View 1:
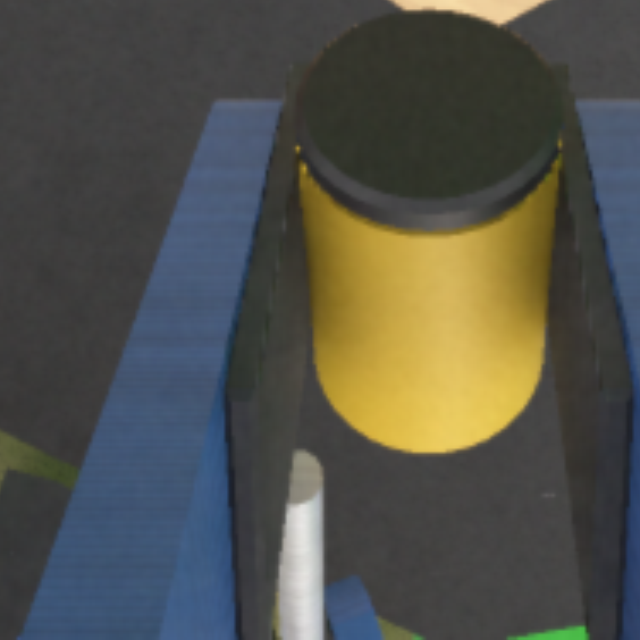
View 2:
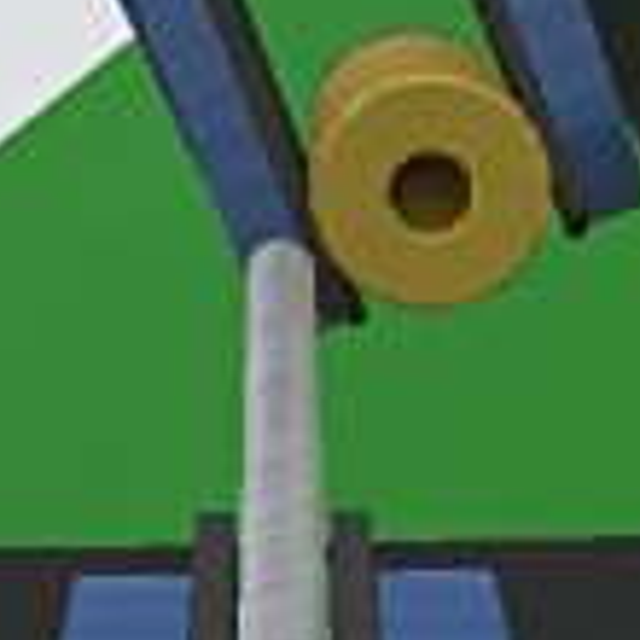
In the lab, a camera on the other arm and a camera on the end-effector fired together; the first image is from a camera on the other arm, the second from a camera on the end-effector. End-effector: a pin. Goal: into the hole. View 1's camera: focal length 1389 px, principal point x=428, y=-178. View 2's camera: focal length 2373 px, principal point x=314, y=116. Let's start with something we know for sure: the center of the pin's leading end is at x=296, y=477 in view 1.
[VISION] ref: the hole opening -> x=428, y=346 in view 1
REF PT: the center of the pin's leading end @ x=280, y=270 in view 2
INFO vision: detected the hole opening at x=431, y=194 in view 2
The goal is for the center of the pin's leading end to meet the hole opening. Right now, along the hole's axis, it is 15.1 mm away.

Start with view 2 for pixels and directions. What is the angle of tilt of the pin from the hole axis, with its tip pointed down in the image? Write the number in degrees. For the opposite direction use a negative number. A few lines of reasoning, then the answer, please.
Tip at x=280, y=270
30 mm back along its center line: x=283, y=475
If it were straight, that would be at x=280, y=397
The difference has a component of 80.3 px down in the image
At about 18.13 px/mm, that's 80.3 / 18.13 = 4.4 mm
Its rear end leans asin(4.4 / 30) = 8° that way, so its tip points up in the image
Answer: -8
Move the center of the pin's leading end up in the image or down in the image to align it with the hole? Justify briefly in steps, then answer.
Tip at x=280, y=270, hole at x=431, y=194
Gap along the axis ≈ 15.1 mm
Pushed straight in, it lands at x=281, y=223
Its miss has a component of 28.2 px down in the image
Scale that way ≈ 13.67 px/mm
Offset = 28.2 / 13.67 = 2.1 mm
Answer: up
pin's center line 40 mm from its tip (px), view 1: x=302, y=626
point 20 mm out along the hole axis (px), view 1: x=428, y=482
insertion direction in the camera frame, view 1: [0.00, -0.80, -0.60]
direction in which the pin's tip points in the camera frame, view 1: [0.05, -0.71, -0.70]
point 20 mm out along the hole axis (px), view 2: x=451, y=255
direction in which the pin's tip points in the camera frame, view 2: [-0.02, -0.30, 0.95]
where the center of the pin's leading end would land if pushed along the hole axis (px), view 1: x=284, y=372
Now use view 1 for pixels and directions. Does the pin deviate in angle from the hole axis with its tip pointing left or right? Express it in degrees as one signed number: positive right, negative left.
2
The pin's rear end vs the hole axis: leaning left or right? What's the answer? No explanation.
left
